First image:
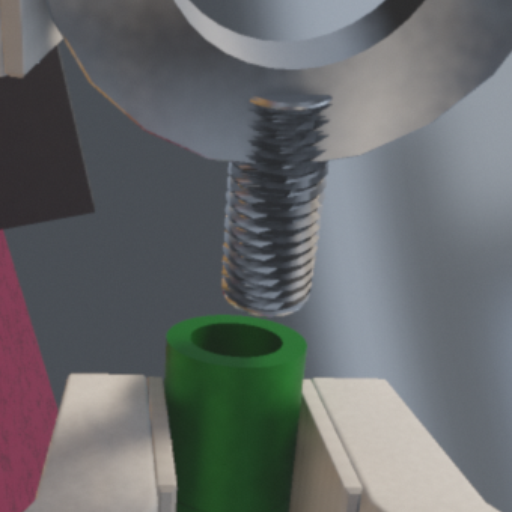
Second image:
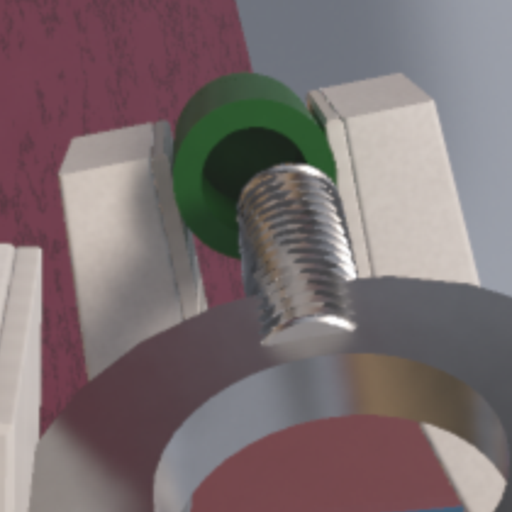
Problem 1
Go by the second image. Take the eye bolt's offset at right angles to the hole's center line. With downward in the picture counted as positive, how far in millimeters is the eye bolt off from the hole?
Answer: +1.3 mm

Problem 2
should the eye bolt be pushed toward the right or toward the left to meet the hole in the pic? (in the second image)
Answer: toward the left

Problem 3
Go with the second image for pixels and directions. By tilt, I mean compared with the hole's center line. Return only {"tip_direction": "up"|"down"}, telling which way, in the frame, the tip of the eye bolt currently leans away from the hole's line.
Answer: {"tip_direction": "up"}

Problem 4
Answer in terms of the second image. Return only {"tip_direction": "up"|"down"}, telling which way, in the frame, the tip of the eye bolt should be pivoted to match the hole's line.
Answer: {"tip_direction": "down"}

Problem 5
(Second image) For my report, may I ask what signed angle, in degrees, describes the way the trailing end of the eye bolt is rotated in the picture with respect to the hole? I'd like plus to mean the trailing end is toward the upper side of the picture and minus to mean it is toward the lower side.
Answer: -19°
